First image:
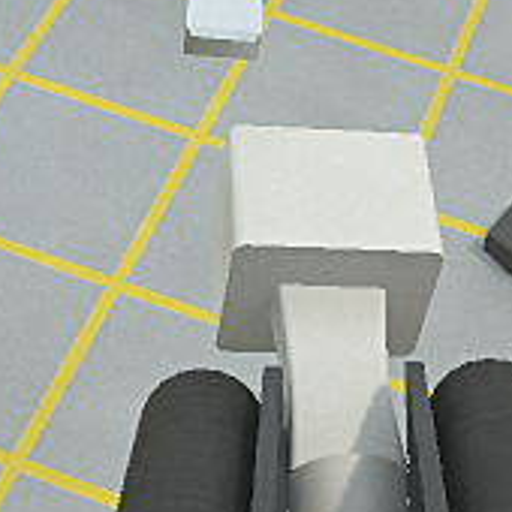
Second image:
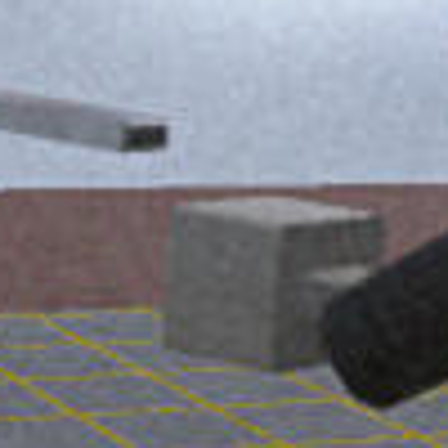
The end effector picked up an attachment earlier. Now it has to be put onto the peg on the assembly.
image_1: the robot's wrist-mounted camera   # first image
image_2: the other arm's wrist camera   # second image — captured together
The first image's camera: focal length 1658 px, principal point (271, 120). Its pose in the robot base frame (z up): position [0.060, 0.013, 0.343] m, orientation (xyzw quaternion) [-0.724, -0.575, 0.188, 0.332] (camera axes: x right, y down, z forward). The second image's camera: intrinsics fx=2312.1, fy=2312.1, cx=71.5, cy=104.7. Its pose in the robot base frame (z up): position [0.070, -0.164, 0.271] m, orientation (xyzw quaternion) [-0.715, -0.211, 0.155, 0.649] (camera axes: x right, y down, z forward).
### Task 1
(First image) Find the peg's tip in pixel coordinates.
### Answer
(221, 48)
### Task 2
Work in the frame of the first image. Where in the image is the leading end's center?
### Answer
(314, 182)
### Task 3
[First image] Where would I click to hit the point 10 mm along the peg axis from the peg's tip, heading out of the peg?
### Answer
(217, 127)
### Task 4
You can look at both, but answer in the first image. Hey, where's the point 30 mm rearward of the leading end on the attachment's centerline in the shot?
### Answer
(342, 449)
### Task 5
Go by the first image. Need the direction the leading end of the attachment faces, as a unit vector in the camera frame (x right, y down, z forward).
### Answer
[-0.06, -0.72, 0.69]
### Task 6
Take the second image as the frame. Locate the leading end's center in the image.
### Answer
(220, 270)
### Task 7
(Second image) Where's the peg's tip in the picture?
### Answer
(149, 136)
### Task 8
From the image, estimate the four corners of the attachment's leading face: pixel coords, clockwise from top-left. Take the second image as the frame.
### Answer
(170, 204), (278, 195), (267, 332), (159, 348)
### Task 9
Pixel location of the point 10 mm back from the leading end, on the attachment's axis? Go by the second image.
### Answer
(294, 285)
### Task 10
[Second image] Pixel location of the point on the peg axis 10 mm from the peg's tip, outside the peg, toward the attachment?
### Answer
(218, 148)
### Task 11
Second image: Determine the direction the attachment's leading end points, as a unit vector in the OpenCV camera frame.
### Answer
[-0.74, -0.12, 0.67]
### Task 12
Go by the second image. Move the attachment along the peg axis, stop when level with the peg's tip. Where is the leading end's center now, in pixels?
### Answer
(209, 267)
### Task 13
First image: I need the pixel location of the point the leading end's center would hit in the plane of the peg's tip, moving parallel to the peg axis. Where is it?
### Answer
(314, 169)
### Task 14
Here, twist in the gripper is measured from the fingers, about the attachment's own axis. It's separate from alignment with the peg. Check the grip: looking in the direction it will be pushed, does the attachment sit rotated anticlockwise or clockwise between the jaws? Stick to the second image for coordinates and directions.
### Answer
It sits rotated clockwise between the jaws.
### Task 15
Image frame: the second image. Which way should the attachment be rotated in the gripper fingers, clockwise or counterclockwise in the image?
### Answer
Counterclockwise
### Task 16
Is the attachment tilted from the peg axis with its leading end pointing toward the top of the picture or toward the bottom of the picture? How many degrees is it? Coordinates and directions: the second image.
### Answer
down, 0.9 deg
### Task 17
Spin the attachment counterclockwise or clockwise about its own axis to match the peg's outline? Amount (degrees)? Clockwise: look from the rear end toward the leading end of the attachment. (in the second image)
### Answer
counterclockwise, 1.4 deg
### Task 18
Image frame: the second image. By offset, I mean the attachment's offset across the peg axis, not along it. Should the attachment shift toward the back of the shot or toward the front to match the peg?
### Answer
Toward the front
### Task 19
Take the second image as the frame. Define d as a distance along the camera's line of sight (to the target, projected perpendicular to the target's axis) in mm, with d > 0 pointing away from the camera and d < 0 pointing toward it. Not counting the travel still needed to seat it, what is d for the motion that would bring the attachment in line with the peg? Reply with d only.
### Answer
-13.2
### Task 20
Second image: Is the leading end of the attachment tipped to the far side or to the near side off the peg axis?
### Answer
near side
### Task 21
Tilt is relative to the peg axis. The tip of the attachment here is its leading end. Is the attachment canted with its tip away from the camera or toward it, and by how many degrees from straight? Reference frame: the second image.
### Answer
Tip toward the camera, 4.5°
